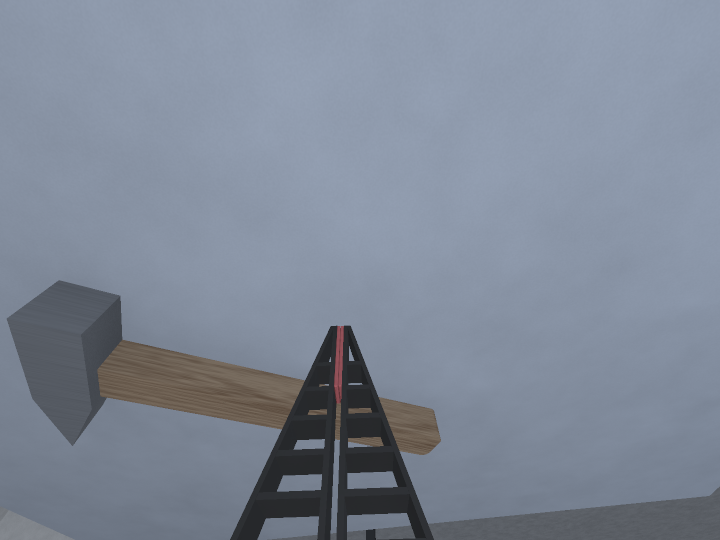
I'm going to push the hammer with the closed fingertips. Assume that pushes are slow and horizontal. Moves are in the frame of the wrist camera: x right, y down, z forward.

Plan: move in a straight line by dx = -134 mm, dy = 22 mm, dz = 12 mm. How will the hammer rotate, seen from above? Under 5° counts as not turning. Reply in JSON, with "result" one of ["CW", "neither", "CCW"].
{"result": "neither"}

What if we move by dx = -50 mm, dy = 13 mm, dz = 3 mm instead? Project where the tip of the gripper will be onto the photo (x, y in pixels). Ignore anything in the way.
(236, 360)

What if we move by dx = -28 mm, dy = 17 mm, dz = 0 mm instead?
(281, 370)
